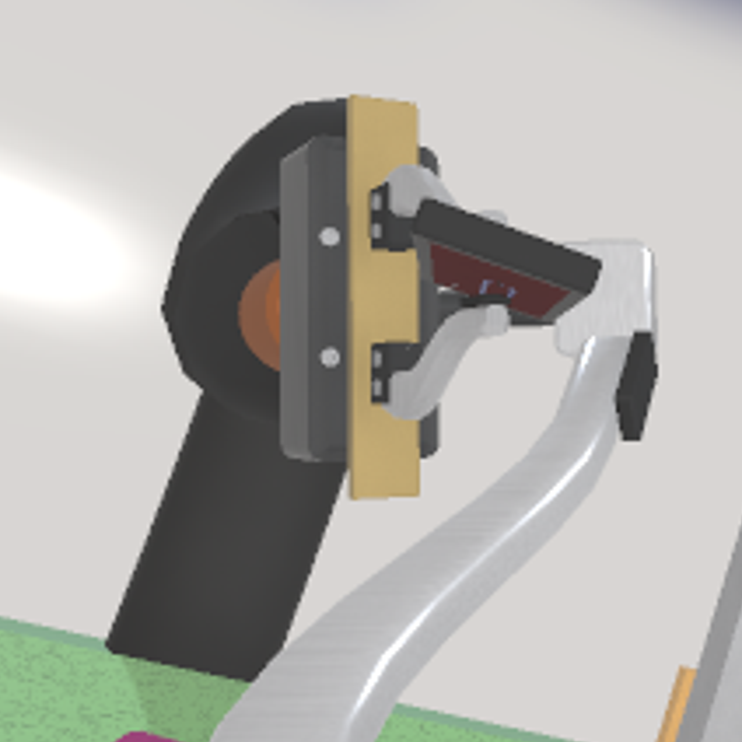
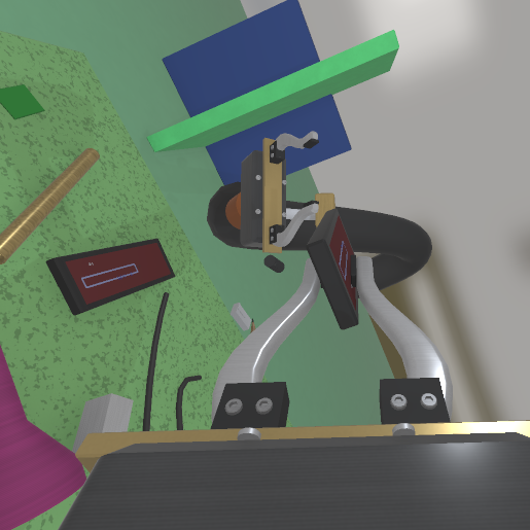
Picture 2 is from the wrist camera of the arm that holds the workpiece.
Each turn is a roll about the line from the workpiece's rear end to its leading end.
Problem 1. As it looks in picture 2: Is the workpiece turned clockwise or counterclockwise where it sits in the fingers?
Counterclockwise
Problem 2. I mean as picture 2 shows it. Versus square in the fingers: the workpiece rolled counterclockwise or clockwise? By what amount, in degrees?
Counterclockwise, 19°
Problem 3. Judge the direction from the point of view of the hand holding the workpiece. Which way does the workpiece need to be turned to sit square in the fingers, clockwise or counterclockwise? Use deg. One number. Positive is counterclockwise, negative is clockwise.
-19
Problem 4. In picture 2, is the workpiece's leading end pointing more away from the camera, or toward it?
Away
